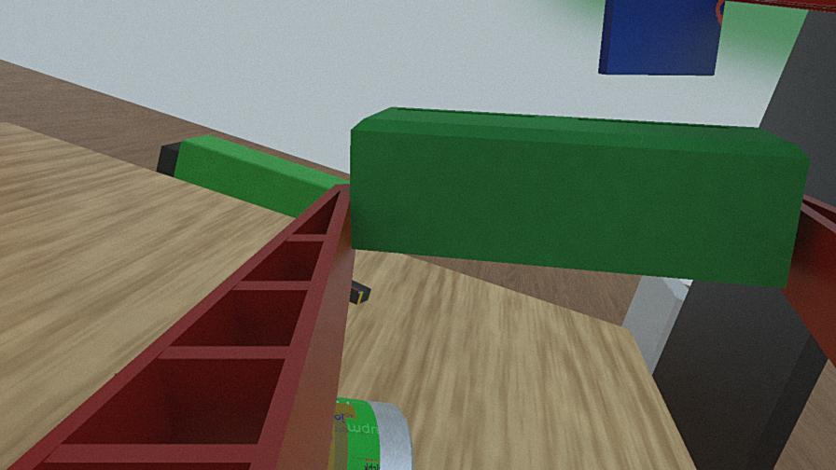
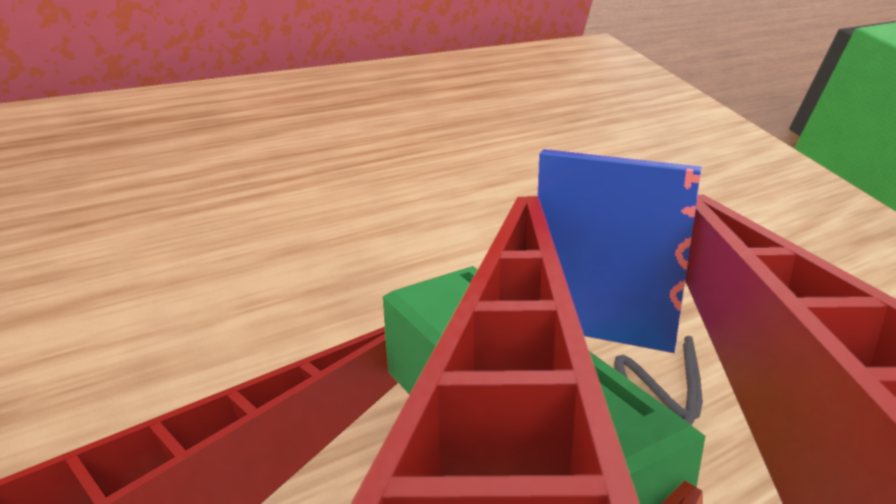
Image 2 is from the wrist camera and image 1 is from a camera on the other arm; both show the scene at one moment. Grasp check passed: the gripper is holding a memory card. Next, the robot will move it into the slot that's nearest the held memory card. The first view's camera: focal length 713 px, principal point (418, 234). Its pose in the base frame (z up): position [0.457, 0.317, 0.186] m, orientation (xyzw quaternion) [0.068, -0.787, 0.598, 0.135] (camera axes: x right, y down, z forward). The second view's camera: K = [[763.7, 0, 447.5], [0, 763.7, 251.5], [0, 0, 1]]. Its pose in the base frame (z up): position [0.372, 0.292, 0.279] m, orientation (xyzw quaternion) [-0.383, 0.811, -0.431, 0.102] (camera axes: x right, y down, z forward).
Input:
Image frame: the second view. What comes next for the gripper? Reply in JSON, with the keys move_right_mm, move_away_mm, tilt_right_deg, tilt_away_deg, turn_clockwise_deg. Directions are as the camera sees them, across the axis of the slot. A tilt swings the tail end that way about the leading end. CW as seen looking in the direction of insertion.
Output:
{"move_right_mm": 0.0, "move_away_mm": 0.1, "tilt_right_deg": 0, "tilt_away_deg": 0, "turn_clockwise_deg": 37}

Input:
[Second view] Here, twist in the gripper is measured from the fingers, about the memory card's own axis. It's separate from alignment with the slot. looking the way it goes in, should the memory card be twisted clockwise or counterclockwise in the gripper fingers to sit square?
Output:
counterclockwise

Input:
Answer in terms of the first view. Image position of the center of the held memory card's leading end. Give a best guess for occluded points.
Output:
(658, 75)

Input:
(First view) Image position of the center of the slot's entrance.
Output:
(651, 123)

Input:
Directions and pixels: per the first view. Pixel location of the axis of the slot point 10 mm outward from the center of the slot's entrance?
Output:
(659, 62)

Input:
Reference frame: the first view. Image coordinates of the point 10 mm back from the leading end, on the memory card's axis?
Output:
(666, 12)

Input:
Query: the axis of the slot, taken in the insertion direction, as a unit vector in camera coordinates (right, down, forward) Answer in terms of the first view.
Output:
[-0.04, 0.96, 0.27]

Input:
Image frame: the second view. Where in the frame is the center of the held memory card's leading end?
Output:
(602, 337)

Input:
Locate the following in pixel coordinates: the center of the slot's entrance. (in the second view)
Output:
(599, 375)

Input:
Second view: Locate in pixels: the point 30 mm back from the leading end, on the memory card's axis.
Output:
(617, 171)

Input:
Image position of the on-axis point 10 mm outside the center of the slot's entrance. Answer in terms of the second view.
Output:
(603, 327)

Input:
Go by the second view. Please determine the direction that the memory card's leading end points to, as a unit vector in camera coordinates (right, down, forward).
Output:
[0.02, 0.89, 0.46]

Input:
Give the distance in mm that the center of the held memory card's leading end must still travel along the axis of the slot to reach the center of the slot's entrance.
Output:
8 mm

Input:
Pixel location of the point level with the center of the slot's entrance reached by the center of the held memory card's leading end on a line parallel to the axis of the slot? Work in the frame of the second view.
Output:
(599, 375)

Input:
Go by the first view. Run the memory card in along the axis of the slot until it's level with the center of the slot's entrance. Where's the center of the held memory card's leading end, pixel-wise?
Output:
(652, 123)
